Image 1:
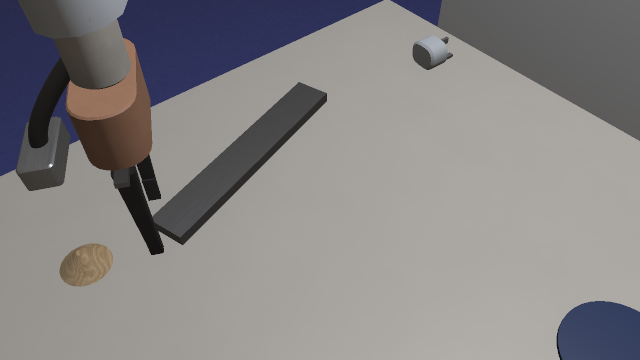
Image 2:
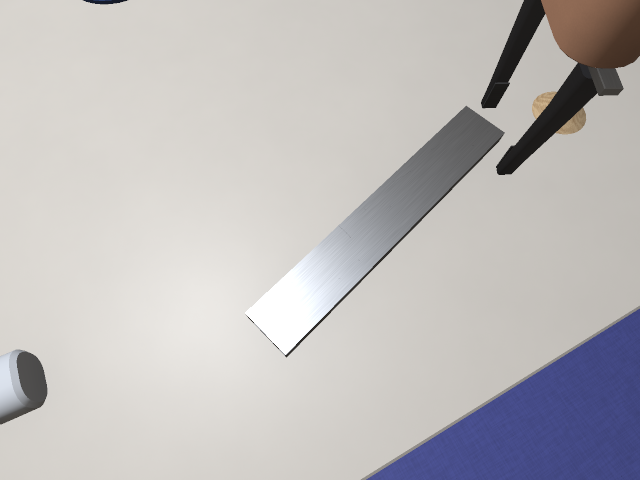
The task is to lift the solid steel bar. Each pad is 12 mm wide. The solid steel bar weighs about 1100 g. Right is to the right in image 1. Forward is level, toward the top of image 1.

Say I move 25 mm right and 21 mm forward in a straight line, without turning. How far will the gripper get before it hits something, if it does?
About 15 mm
